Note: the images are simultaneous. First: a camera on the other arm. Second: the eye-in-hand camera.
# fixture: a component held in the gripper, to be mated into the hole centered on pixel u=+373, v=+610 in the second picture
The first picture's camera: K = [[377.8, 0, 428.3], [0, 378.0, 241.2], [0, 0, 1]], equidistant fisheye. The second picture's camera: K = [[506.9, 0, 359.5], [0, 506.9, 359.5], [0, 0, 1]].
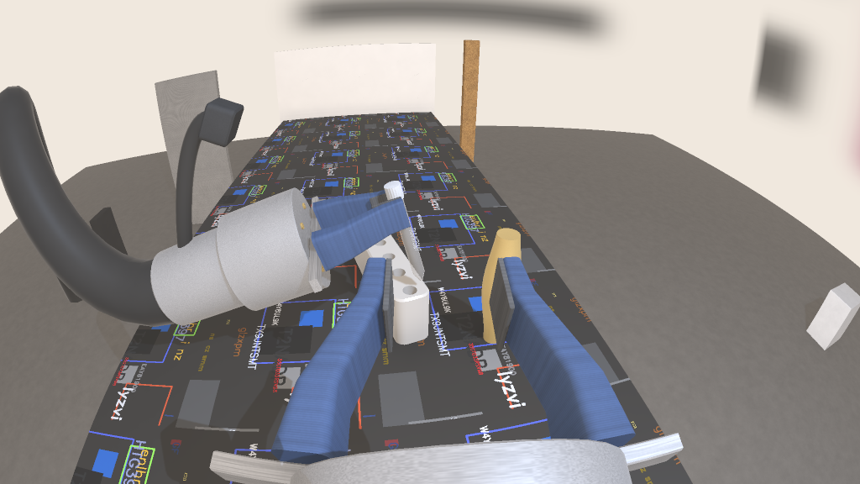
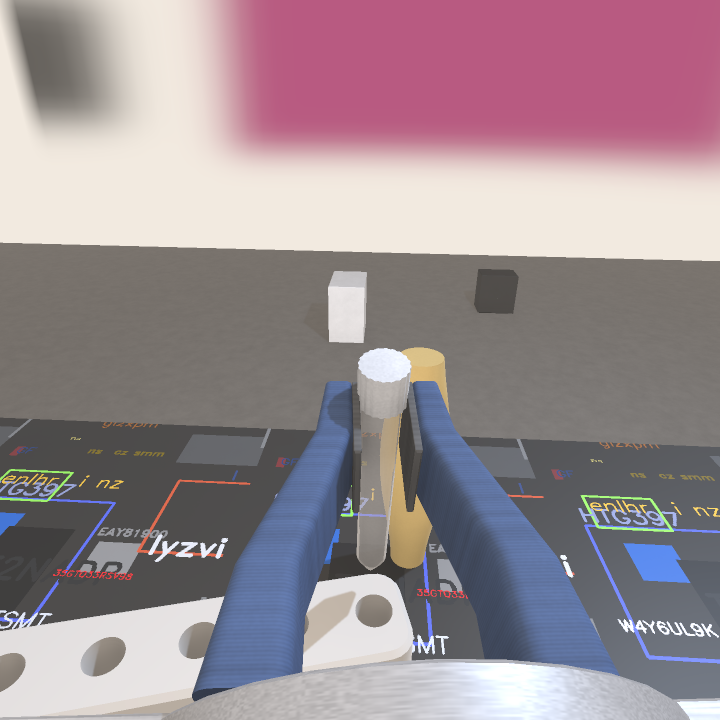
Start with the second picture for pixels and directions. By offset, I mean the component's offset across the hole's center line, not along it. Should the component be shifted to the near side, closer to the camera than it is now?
Yes

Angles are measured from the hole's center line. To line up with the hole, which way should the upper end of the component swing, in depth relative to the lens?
Away from the lens

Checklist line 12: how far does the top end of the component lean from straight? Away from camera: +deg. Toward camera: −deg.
-14°

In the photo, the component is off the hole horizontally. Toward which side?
The left side
